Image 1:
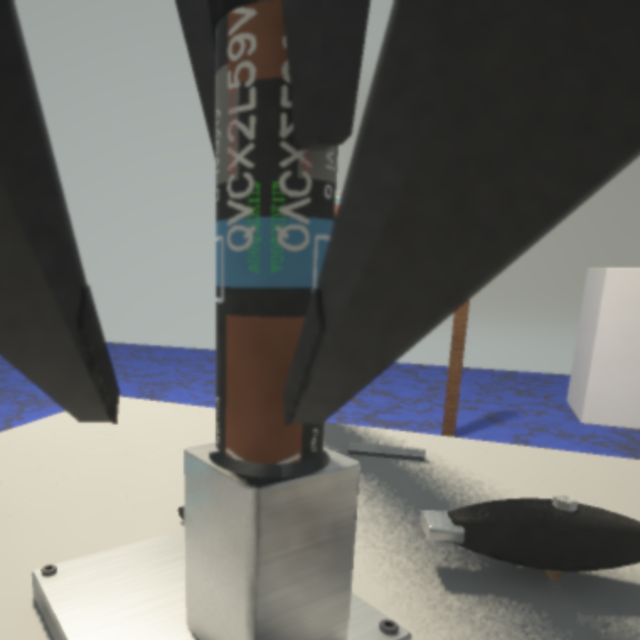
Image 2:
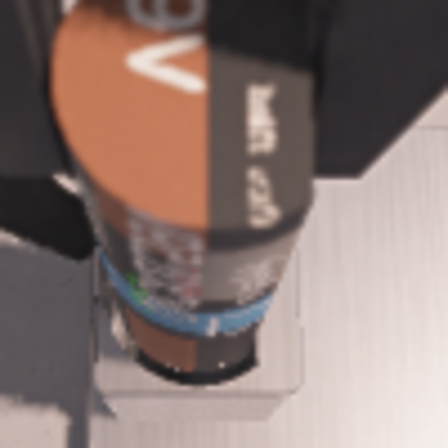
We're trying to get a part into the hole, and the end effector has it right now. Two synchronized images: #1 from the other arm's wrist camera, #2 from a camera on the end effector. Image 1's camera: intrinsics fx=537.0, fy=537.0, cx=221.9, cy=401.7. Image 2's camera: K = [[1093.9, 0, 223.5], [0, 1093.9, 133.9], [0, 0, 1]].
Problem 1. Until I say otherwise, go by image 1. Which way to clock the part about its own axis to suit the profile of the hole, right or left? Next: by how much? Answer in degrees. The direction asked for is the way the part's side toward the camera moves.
0°
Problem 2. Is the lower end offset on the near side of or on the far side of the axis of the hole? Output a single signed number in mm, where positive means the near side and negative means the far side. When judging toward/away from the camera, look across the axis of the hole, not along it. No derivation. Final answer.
0.2
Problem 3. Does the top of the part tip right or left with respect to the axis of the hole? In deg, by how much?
0°
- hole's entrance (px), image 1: (269, 455)
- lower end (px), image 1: (269, 445)
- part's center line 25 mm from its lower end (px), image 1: (271, 352)
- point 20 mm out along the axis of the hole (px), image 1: (270, 382)
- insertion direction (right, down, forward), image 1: [0.00, 0.97, 0.23]
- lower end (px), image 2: (199, 287)
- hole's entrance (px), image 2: (199, 291)
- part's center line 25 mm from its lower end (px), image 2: (201, 255)
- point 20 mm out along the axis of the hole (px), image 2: (201, 267)
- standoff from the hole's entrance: 2.9 mm
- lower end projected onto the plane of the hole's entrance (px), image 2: (198, 290)
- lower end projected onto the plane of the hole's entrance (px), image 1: (268, 455)
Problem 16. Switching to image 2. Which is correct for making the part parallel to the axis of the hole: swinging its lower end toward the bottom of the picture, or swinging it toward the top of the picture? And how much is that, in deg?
0°
